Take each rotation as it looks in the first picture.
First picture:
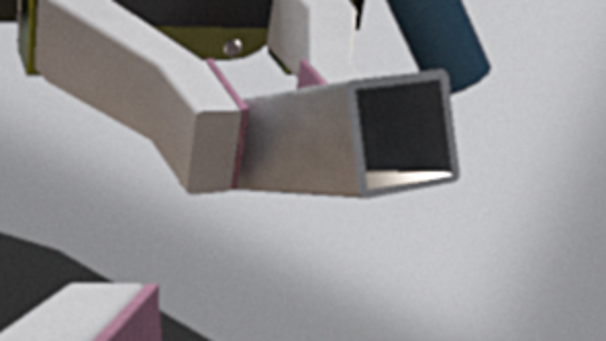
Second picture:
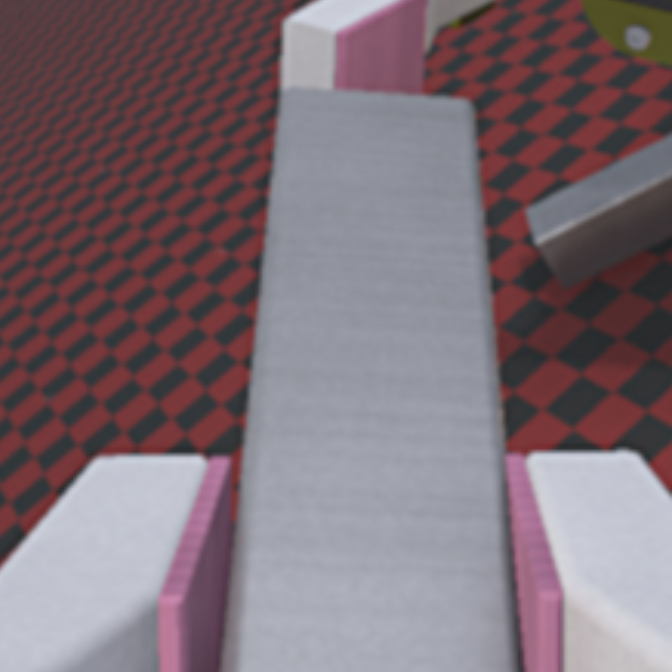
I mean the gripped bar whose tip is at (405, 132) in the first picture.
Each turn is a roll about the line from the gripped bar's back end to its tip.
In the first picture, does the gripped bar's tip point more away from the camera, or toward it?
toward
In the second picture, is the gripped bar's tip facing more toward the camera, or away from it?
away
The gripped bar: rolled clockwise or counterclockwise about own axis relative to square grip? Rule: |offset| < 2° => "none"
counterclockwise
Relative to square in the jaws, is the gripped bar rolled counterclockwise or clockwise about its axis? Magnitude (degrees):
counterclockwise, 5°
